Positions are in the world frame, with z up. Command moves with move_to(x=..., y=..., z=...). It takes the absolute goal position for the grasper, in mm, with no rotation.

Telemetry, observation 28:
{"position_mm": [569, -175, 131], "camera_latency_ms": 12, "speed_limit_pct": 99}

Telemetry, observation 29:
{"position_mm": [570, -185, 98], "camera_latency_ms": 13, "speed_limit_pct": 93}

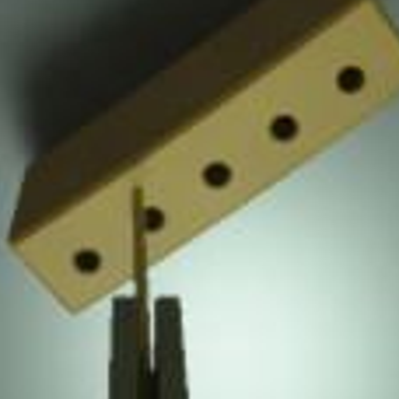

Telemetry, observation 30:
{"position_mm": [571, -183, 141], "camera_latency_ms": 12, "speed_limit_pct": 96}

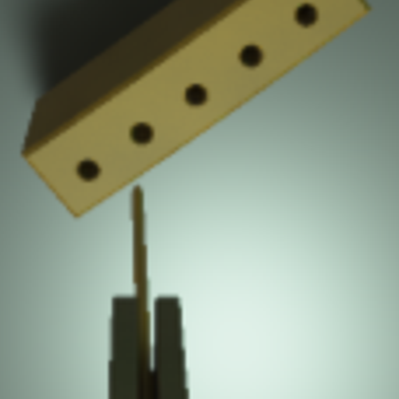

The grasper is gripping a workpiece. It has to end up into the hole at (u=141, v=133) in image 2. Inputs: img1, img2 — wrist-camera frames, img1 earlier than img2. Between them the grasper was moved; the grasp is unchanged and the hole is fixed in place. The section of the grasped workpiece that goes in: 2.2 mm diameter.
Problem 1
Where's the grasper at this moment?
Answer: [571, -183, 141]

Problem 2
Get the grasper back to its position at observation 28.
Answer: move_to(x=569, y=-175, z=131)

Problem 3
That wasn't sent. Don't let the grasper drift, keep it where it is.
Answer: move_to(x=571, y=-183, z=141)
